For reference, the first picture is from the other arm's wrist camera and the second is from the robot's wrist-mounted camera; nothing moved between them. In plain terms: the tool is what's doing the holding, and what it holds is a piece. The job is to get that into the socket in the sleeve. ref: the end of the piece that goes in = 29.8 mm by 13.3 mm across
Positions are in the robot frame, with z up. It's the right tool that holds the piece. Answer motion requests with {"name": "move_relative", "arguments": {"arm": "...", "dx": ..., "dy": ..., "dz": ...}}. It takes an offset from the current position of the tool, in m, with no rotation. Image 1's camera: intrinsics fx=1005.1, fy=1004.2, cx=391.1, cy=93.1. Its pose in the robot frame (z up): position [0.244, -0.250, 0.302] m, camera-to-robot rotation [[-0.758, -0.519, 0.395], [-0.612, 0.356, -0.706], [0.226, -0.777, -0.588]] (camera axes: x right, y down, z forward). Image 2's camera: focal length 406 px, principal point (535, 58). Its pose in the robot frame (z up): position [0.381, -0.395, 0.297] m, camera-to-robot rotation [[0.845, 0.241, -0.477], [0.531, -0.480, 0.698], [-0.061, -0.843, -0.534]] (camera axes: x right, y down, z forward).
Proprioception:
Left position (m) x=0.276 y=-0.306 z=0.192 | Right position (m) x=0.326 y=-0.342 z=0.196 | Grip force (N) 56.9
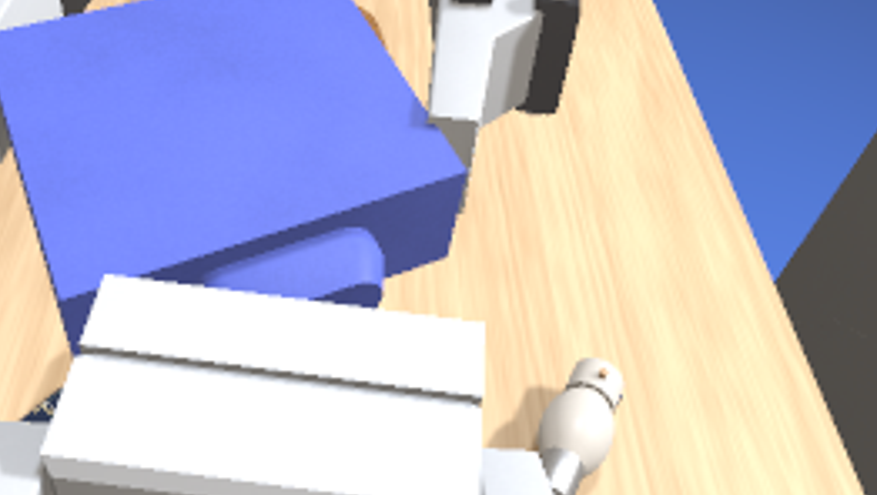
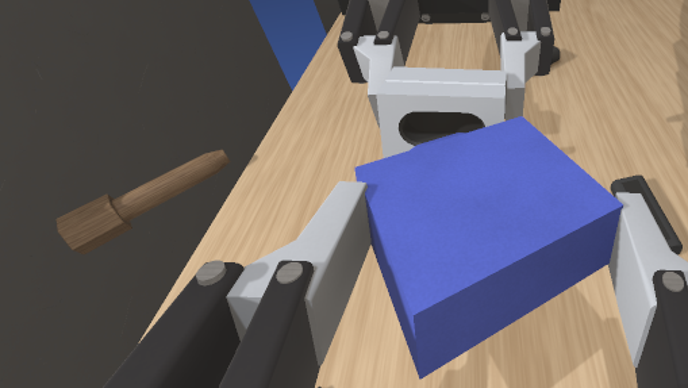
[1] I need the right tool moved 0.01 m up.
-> {"name": "move_relative", "arguments": {"arm": "right", "dx": 0.000, "dy": 0.000, "dz": 0.010}}
